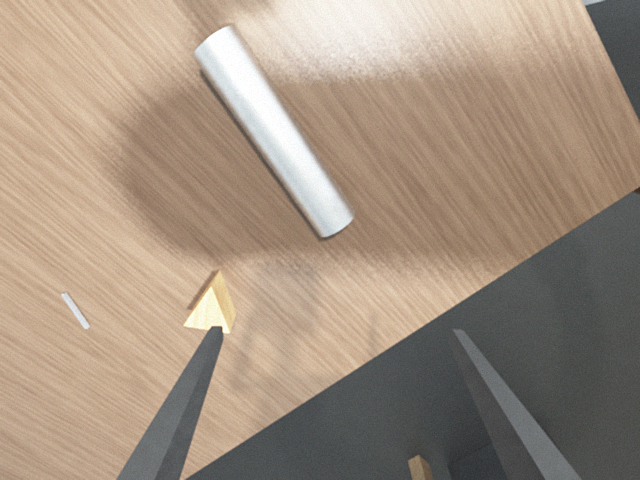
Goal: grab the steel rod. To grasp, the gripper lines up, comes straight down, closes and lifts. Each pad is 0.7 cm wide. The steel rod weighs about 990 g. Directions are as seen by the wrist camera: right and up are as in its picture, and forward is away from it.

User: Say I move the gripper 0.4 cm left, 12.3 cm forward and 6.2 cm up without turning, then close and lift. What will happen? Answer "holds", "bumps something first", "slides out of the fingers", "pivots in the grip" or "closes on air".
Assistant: slides out of the fingers

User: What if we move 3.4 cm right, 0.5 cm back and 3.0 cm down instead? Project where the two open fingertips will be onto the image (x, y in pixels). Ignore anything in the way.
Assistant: (311, 415) and (546, 418)

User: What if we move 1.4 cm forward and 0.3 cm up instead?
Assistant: (231, 316) and (438, 320)

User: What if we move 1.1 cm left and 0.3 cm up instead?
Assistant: (194, 324) and (421, 328)
